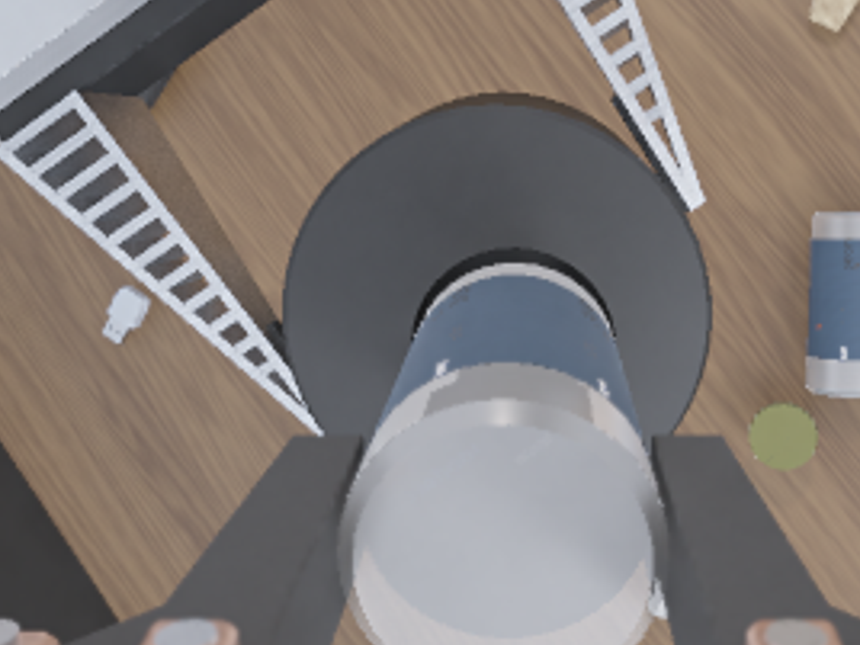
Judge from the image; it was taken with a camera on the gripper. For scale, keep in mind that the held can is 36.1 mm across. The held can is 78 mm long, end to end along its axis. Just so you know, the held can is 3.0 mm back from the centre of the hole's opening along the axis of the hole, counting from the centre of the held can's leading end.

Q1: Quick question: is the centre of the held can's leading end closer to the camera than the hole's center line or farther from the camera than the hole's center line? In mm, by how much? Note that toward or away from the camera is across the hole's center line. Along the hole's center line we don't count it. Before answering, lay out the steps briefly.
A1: Leading end at (515, 359), hole at (513, 348)
Gap along the axis ≈ 3.0 mm
Pushed straight in, it lands at (515, 354)
Its miss has a component of 6.1 px farther from the camera
Scale that way ≈ 5.26 px/mm
Offset = 6.1 / 5.26 = 1.2 mm
So: 1.2 mm farther
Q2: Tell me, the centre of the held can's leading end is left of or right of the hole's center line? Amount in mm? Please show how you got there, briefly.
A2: Leading end at (515, 359), hole at (513, 348)
Gap along the axis ≈ 3.0 mm
Pushed straight in, it lands at (515, 354)
Its miss has a component of 2.4 px right
Scale that way ≈ 5.49 px/mm
Offset = 2.4 / 5.49 = 0.4 mm
So: 0.4 mm right
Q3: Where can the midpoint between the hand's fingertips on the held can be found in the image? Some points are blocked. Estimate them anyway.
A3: (507, 489)
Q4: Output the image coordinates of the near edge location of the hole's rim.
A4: (519, 248)
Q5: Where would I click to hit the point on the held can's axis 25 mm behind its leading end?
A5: (512, 405)
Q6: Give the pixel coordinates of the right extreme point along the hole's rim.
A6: (615, 354)
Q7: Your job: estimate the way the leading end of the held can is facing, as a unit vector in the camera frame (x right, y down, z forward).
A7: [0.00, -0.24, 0.97]
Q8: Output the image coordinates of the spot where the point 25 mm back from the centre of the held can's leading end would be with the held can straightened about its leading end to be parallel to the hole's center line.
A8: (512, 406)
